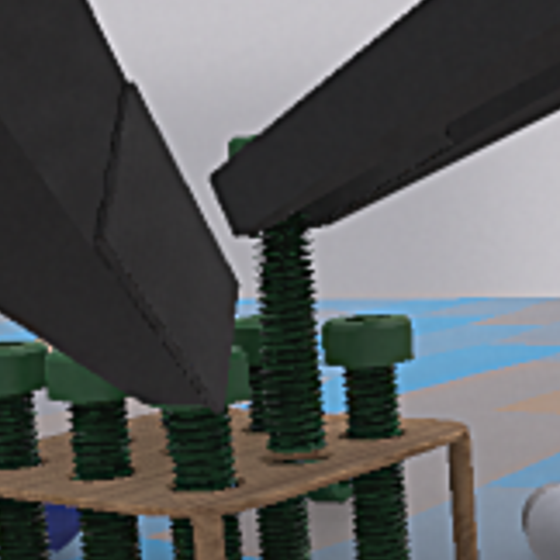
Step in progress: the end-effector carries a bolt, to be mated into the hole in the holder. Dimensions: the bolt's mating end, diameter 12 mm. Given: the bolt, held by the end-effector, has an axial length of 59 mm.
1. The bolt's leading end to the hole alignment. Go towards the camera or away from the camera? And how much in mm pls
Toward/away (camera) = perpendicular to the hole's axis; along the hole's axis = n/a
Unclear from this view: somewhere between 1 mm away and 17 mm away. I'd look again from closer, or from another side.
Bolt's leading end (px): (297, 448)
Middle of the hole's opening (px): (295, 457)
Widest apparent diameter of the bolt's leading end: 61 px
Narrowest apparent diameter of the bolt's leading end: 11 px
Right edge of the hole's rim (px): (329, 455)
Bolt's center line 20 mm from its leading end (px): (289, 343)
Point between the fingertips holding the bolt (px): (264, 206)
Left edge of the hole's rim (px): (261, 459)
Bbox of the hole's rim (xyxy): [261, 451, 329, 464]
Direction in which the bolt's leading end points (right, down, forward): [0.06, 1.00, 0.03]
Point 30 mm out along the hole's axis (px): (283, 302)
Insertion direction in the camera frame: [0.06, 1.00, 0.03]
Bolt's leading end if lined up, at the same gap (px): (294, 445)
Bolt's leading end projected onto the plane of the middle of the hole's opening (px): (298, 460)
